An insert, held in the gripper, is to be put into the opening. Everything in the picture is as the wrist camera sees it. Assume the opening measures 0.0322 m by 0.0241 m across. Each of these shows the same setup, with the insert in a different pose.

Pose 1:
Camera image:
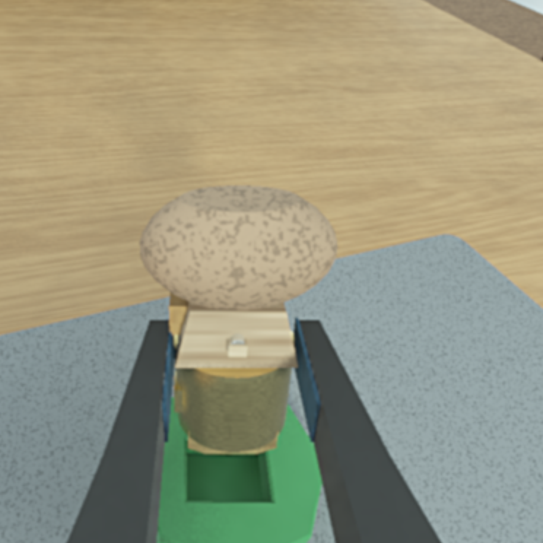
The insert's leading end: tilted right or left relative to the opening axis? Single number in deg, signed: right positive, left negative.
9
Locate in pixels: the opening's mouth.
x=228, y=469
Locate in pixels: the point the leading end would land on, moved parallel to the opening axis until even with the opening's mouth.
x=226, y=449

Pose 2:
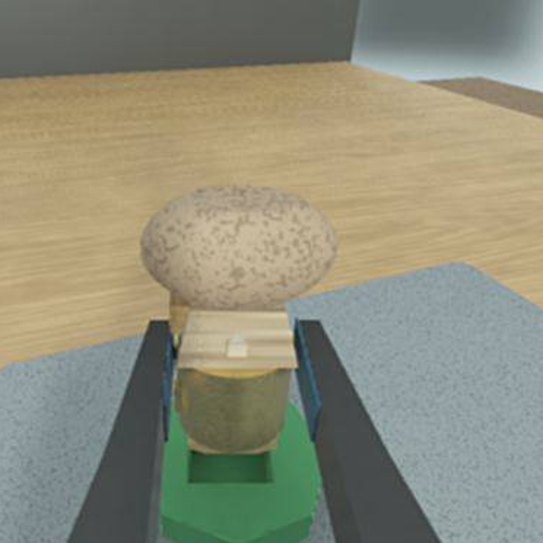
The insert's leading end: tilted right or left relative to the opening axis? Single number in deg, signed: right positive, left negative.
0
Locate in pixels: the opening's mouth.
x=229, y=455
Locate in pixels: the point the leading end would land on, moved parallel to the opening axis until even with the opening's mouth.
x=229, y=455

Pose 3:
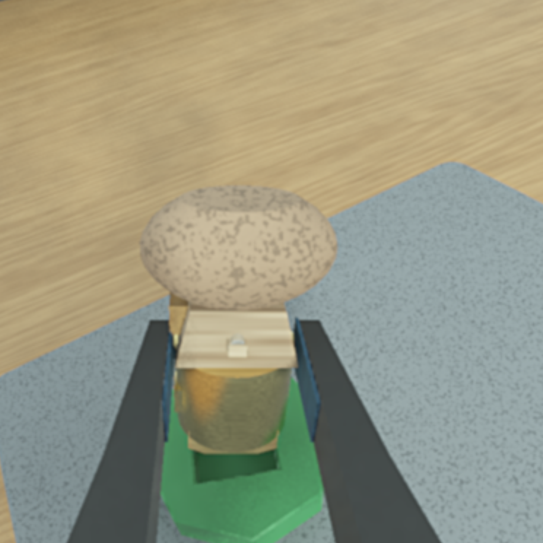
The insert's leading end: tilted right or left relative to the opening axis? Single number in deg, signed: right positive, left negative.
-11
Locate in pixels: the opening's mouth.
x=232, y=445
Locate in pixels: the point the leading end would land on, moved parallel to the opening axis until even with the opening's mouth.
x=232, y=445

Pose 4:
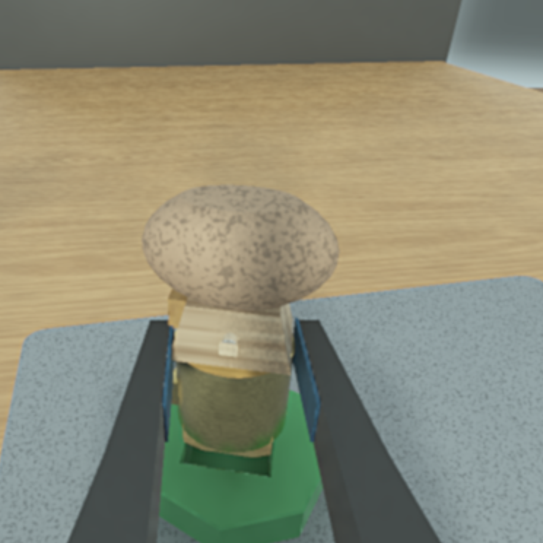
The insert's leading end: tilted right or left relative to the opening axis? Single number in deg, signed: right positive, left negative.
0
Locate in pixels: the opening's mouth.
x=229, y=441
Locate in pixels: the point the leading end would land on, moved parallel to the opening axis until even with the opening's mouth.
x=230, y=442

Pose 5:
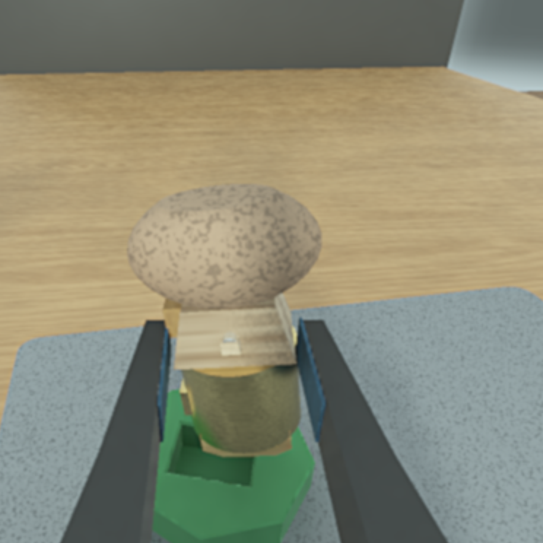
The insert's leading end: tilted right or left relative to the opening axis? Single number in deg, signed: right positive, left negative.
8
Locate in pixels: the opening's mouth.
x=213, y=451
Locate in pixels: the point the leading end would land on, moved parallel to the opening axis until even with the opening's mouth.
x=248, y=458

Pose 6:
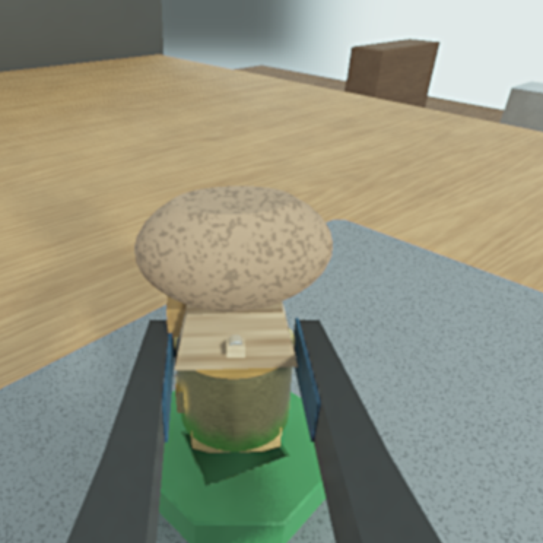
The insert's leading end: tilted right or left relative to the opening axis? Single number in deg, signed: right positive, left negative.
2
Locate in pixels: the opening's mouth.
x=234, y=443
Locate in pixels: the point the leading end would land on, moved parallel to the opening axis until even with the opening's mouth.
x=234, y=437

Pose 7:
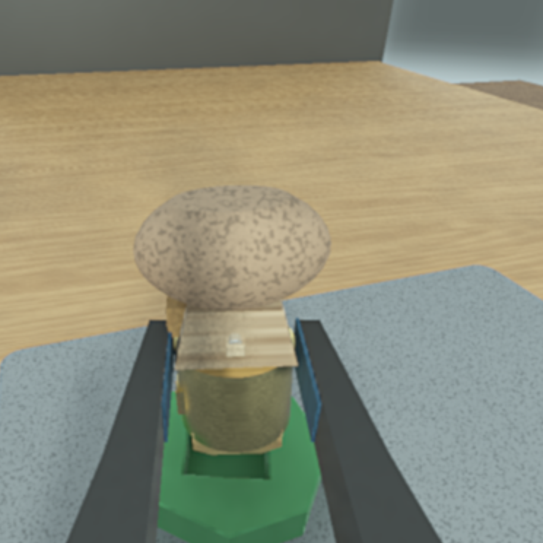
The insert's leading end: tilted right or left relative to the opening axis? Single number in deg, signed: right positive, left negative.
3
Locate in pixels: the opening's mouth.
x=227, y=448
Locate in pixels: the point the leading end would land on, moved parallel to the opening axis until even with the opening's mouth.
x=235, y=449
